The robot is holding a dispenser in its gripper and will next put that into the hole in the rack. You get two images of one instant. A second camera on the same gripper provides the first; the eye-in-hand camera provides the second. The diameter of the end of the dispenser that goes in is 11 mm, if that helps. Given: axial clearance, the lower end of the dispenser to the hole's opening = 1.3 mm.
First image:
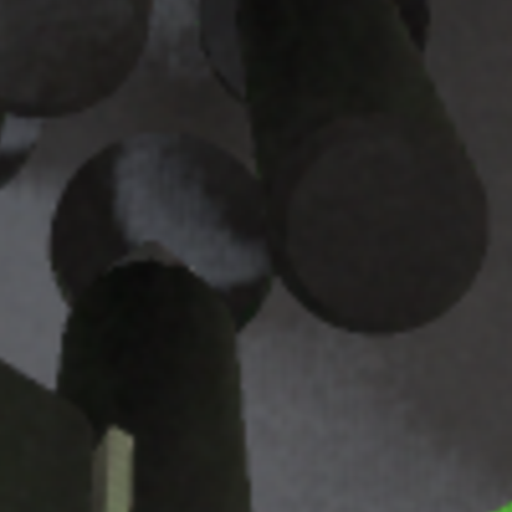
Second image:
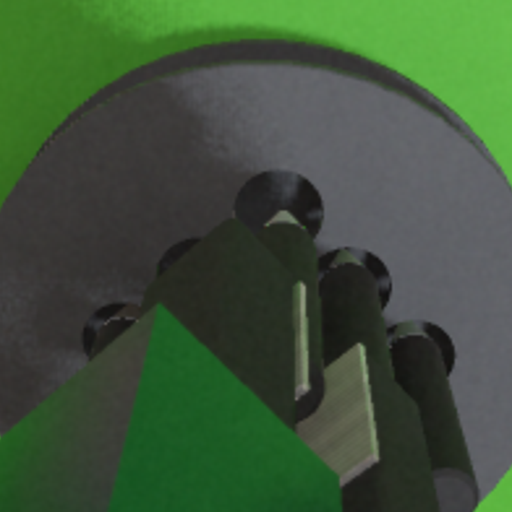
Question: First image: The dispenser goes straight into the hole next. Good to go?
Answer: Yes. It's lined up and straight, so guide it straight in.
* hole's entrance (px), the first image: (163,245)
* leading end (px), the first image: (151,254)
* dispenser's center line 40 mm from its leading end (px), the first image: (146,481)
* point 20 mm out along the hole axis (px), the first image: (162,341)
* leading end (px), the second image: (283,215)
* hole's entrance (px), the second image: (278,213)
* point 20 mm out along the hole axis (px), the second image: (278,251)
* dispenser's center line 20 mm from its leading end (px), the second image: (283,254)
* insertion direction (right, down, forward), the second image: [0.00, -0.47, 0.88]
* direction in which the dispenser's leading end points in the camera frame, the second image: [0.00, -0.47, 0.88]
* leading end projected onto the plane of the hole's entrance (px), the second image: (283,213)
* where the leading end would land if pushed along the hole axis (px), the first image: (152,249)
